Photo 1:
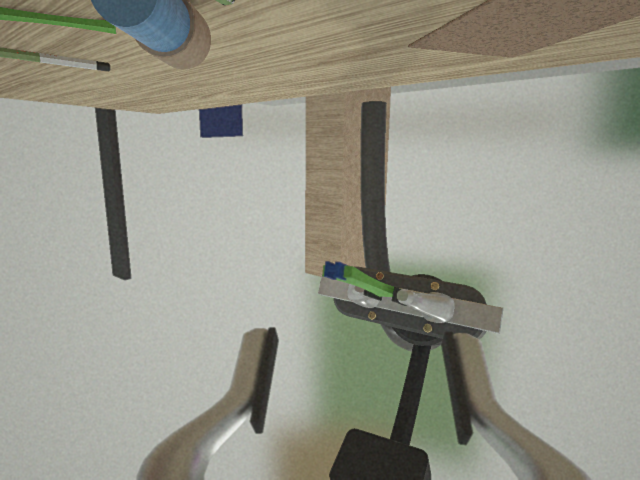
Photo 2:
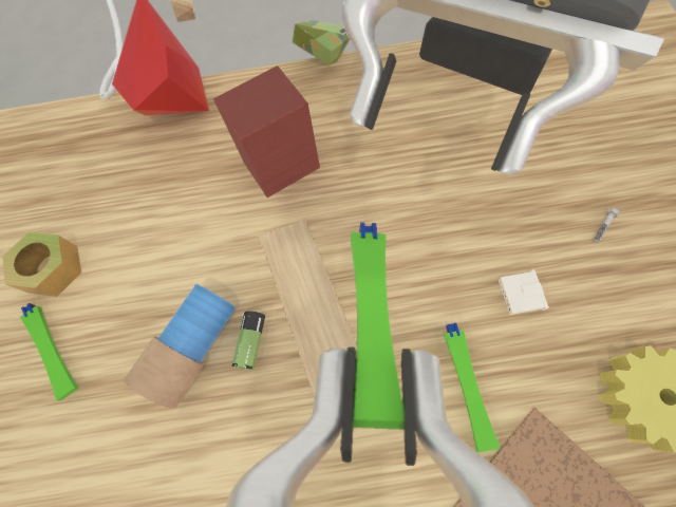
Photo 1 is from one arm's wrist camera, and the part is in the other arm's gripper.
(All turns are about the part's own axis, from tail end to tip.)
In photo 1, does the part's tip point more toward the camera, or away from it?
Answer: toward
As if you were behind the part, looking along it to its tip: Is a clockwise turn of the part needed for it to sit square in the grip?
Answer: no
